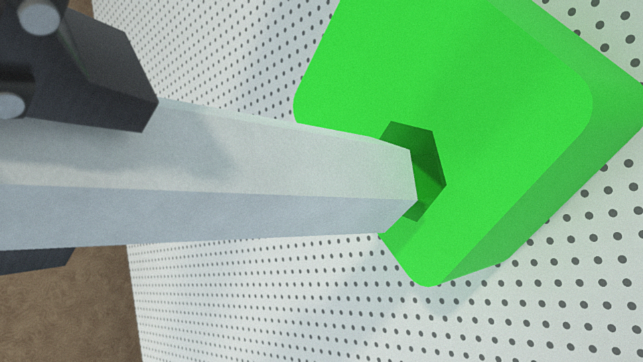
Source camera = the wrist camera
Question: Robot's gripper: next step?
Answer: Tilt the gripped peg's rear end 7° toward the bottom of the picture and 8° to the far side, pivoting on its tip. Turn it 3° counterclockwise, as seen from its rear end. Shift the gripped peg 4 mm toward the top of the picture and 3 mm to the far side. Then slide it straight in.
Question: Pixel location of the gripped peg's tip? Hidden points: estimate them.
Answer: (377, 184)
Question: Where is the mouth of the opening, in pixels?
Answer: (403, 170)
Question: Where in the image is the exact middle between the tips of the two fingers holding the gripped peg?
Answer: (92, 156)
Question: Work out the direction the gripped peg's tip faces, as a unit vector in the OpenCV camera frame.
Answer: [0.66, 0.05, 0.75]
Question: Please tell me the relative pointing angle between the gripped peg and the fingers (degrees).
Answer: 0
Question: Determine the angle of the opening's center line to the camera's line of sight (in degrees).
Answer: 41
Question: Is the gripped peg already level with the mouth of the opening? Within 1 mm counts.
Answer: No
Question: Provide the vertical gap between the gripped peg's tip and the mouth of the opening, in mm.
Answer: 18
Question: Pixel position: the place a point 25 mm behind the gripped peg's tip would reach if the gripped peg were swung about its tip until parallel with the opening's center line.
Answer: (323, 190)
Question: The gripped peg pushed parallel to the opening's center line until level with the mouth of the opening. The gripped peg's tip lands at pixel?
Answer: (410, 179)
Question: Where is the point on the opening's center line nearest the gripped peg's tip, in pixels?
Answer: (370, 174)
